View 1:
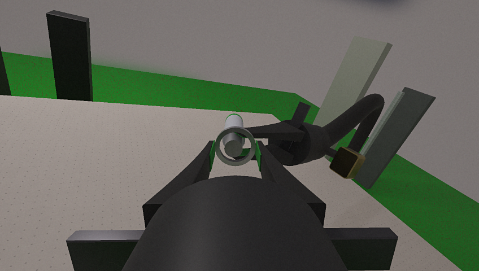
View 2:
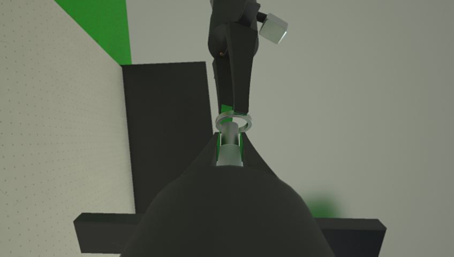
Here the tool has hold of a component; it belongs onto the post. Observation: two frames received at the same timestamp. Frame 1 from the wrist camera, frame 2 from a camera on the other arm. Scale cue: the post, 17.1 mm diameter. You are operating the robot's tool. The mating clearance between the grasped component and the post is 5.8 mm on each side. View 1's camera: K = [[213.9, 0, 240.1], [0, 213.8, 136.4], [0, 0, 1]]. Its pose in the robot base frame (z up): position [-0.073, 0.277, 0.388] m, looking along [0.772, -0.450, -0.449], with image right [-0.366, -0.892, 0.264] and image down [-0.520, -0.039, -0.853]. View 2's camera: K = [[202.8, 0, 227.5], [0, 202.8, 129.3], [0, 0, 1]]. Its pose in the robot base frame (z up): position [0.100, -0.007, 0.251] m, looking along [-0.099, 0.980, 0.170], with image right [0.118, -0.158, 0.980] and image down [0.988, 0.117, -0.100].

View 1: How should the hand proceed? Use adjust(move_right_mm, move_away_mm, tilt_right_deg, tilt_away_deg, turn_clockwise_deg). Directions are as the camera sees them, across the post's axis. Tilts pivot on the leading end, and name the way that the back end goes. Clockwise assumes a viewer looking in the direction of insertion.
adjust(-1.7, 3.5, 1, -1, 0)
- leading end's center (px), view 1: (235, 145)
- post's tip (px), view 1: (233, 148)
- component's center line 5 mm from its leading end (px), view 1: (235, 147)
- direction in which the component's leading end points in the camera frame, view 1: [-0.01, -0.32, 0.95]
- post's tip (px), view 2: (229, 126)
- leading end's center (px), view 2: (233, 125)
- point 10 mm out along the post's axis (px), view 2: (230, 117)
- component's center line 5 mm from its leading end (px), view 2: (233, 121)
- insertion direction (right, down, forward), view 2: [-0.01, 0.86, -0.51]
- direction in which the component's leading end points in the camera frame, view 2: [0.02, 0.86, -0.52]
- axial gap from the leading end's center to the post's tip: 1 mm
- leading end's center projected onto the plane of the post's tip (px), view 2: (233, 125)
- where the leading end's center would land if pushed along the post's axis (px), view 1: (235, 145)
